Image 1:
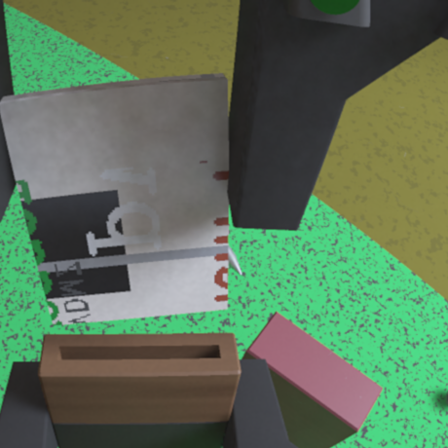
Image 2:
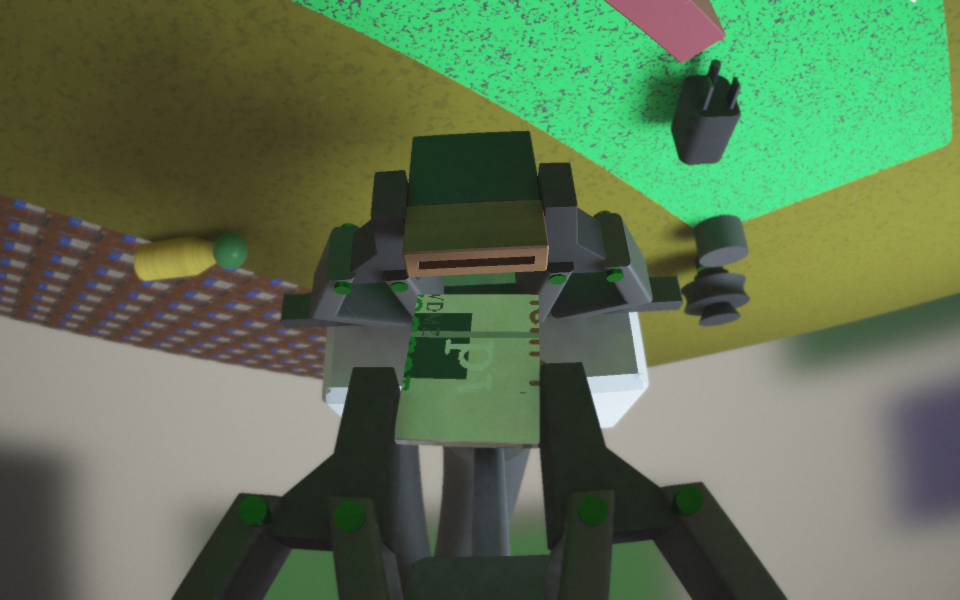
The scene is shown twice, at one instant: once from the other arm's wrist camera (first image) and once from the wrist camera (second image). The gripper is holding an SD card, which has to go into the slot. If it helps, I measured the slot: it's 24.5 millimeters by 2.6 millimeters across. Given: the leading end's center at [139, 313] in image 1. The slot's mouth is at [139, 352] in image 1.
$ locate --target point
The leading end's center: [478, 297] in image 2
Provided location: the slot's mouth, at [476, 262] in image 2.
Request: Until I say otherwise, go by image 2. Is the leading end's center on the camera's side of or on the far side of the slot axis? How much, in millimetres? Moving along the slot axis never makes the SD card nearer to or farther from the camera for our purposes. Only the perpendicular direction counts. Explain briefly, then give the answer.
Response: Image 2: leading end at [478, 297], slot at [476, 262]
Image 1: leading end at [139, 313], slot at [139, 352]
Let g be the gap along the axis, d the offset away from image 2's camera, and s the offset to the right in image 2
s ≈ 0.1 mm
In image 2 it looks 6.9 mm out along the axis: 0.77 g + 0.64 d = 6.9
In image 1 it looks 5.4 mm out along the axis: 0.62 g - 0.78 d - 0.01 s = 5.4
Solving: g = 8.9 mm, d = 0.1 mm
Final answer: Far side, 0.1 mm
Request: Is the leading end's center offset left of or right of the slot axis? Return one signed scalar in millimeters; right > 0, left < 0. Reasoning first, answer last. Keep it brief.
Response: Leading end at [478, 297], slot at [476, 262]
Gap along the axis ≈ 8.8 mm
Pushed straight in, it lands at [476, 263]
Its miss has a component of 0.5 px right
Scale that way ≈ 4.79 px/mm
Offset = 0.5 / 4.79 = 0.1 mm
Final answer: +0.1
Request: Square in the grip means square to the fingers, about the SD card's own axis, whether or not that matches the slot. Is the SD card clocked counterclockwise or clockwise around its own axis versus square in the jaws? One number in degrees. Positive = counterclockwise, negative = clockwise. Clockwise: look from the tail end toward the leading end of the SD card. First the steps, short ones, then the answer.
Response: Across its leading end, its midline runs from [418, 297] to [538, 297]
Square in the fingers, that would run from [418, 294] to [538, 300]
So it's rolled about 4° counterclockwise
Final answer: +4
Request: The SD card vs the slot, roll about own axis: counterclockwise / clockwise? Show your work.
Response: Across its leading end, its midline runs from [418, 297] to [538, 297]
Matched to the slot, that would run from [418, 295] to [538, 298]
So it's rolled about 2° counterclockwise
Final answer: Counterclockwise
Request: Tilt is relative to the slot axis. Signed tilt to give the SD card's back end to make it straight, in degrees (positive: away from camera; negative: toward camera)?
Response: +5°
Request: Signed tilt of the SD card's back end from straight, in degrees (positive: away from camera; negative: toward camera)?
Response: -5°
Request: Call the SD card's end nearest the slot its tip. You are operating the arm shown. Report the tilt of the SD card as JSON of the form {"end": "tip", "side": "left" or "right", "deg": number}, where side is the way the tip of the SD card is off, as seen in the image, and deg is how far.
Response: {"end": "tip", "side": "right", "deg": 5}
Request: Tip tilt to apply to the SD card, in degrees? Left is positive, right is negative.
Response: +5°
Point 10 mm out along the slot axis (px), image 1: [138, 306]
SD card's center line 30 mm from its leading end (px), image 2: [466, 434]
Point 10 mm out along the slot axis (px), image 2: [477, 301]
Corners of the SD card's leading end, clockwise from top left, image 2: [418, 293], [538, 293], [538, 300], [419, 300]
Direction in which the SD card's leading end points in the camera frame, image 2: [0.06, -0.76, 0.65]
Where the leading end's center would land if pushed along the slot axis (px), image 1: [140, 353]
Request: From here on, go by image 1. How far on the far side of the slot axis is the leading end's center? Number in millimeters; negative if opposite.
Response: -0.2
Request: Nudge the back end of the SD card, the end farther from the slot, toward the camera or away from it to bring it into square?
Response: Toward the camera
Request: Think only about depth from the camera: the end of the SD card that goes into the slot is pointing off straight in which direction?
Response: Toward the camera
